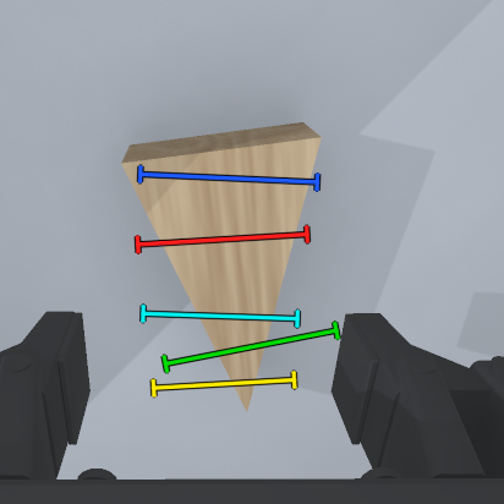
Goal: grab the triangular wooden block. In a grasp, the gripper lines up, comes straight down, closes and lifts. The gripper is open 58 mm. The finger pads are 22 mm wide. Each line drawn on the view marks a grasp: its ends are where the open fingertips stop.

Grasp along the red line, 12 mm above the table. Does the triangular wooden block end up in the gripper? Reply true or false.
true
